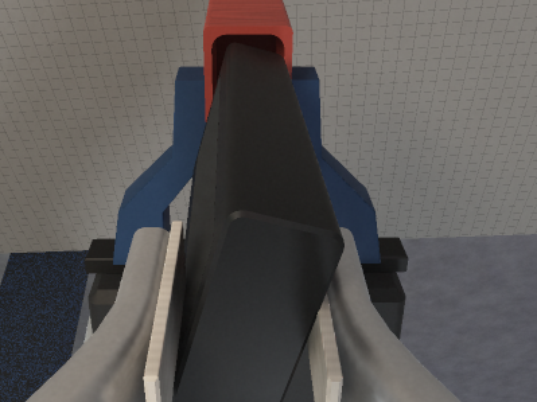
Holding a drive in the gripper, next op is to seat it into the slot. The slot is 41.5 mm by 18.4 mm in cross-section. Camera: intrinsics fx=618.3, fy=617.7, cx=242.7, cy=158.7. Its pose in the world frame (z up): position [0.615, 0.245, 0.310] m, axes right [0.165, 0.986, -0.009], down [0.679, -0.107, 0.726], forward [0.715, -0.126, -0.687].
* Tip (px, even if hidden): (237, 117)
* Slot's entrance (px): (247, 112)
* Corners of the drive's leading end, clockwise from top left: (230, 42), (284, 57), (244, 185), (194, 173)
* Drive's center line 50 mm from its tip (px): (241, 209)
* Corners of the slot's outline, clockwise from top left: (211, 34), (284, 34), (280, 181), (214, 181)
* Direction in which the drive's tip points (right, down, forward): [-0.02, -0.40, 0.92]
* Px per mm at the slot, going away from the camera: 3.5
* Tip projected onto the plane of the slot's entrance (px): (237, 114)
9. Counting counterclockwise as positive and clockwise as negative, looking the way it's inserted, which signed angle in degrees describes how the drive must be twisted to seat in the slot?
16°
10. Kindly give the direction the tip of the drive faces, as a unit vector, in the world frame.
[0.38, -0.09, -0.92]
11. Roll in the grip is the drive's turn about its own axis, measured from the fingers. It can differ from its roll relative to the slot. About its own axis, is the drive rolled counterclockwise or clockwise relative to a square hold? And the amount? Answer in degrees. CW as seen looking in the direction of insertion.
Clockwise, 16 degrees
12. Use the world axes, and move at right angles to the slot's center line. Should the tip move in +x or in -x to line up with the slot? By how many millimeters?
-x, 0.1 mm
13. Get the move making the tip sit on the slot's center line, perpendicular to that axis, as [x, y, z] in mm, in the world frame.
[-0.1, 2.8, -0.3]
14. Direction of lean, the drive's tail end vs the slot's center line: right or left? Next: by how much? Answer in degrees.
Right, 1 degree
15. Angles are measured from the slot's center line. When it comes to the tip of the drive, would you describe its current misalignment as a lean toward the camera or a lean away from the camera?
Away
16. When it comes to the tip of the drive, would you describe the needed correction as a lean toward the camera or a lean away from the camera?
Toward
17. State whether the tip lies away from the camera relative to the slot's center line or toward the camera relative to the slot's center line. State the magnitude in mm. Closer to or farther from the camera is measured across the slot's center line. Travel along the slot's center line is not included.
Away, 0.6 mm
